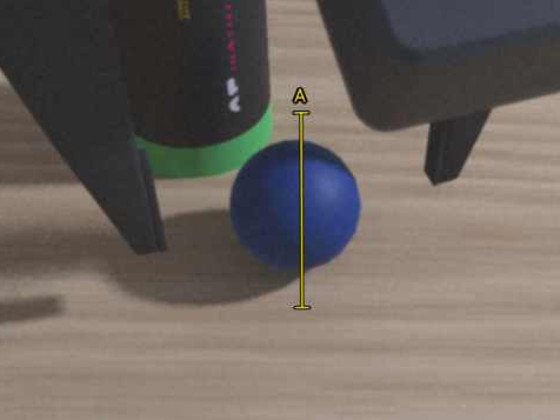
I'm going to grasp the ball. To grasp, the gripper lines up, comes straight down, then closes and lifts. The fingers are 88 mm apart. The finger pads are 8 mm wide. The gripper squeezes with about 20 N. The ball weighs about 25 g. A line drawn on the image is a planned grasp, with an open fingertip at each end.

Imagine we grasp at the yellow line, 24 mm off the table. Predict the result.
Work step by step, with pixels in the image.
Open fingertips: [301, 112] and [302, 307]
Way in: clear.
The fingers overlap it by 19 mm from their tips.
Width at the pads: 42 mm
Once gripped, the pads press on it about 10° from head-on.
Weight: about 25 g
Center of mass: [295, 205], 2 mm horizontally from the middle of where it's gripped
The pads can hold that.
Answer: It's held firmly, and lifts cleanly.
